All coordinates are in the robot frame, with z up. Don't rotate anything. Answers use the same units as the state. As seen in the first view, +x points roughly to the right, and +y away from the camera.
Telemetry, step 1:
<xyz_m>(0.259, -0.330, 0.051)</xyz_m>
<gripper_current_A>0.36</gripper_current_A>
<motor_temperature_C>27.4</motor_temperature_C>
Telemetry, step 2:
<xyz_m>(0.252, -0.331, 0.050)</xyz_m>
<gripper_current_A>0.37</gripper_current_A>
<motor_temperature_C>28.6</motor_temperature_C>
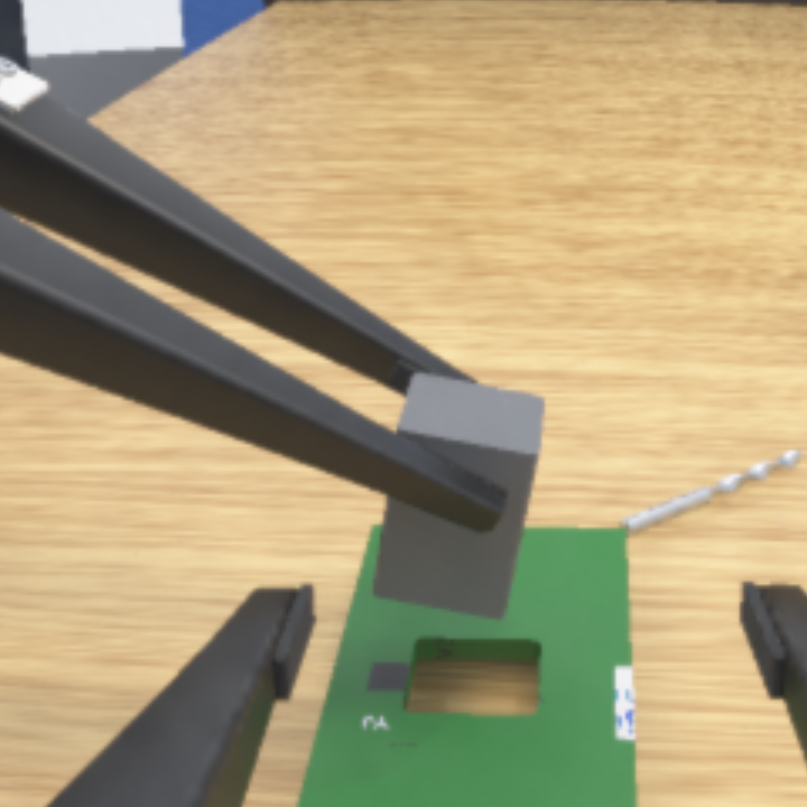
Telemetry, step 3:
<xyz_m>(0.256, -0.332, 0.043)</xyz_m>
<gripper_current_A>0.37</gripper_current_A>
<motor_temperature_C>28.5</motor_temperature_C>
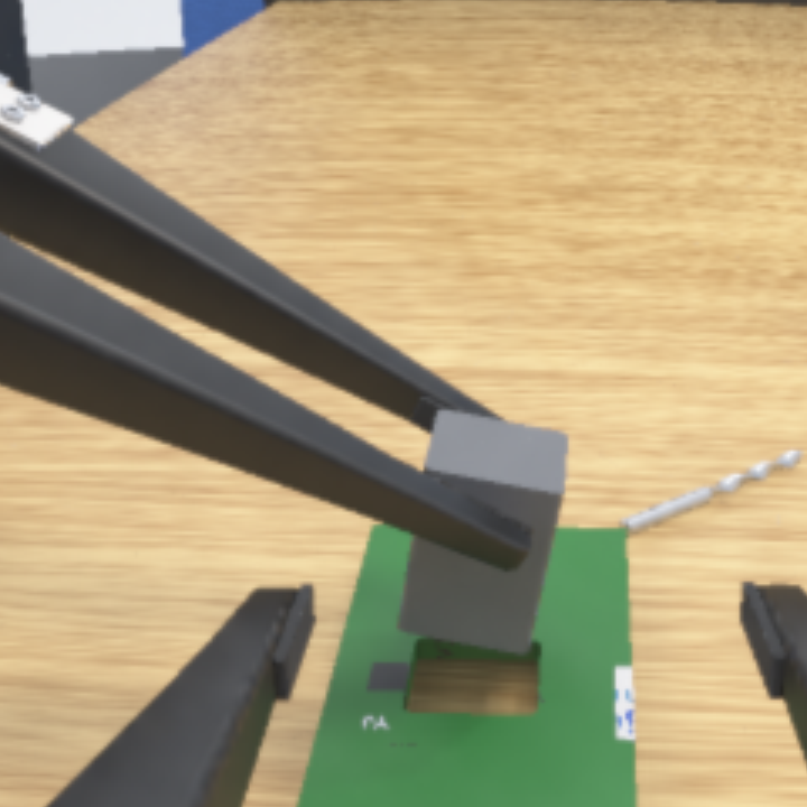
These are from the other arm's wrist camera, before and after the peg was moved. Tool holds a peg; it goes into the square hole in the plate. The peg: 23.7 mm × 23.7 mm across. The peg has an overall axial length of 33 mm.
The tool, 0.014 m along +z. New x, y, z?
(0.256, -0.332, 0.057)
